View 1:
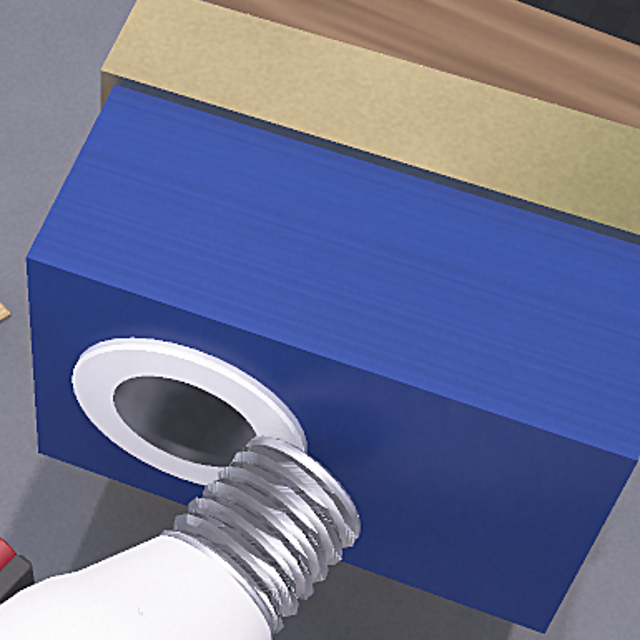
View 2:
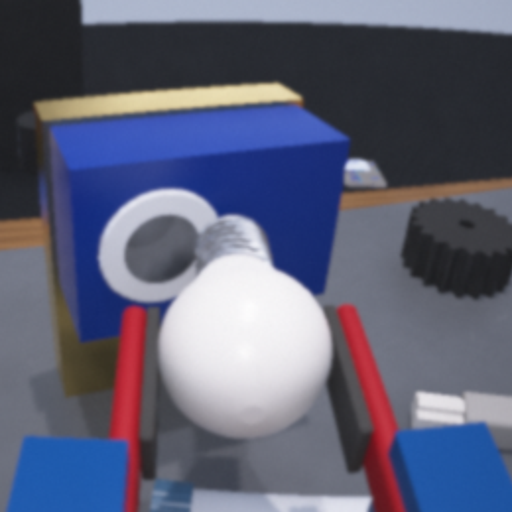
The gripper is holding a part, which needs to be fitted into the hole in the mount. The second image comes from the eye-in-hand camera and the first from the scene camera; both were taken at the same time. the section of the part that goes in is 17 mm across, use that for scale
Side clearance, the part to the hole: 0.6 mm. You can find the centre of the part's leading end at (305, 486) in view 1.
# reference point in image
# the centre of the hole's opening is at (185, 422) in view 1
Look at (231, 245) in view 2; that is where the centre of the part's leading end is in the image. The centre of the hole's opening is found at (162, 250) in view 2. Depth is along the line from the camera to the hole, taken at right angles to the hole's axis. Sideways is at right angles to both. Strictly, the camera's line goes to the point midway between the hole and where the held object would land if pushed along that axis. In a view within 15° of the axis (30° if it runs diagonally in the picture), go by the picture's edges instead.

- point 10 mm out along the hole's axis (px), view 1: (155, 494)
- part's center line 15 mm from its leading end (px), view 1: (222, 579)
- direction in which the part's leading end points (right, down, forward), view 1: [0.66, -0.63, 0.41]
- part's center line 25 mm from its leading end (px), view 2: (239, 313)
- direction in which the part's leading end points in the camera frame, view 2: [0.00, -0.46, 0.89]
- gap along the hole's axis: 2.8 mm
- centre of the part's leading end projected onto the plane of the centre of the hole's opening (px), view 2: (226, 239)
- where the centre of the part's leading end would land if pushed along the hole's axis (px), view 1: (312, 466)

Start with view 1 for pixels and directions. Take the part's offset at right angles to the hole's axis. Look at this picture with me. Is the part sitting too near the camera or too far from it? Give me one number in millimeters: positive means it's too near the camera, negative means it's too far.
+1.8 mm

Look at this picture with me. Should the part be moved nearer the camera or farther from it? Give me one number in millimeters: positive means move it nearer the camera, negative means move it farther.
-1.8 mm

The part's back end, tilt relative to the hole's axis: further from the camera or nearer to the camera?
further
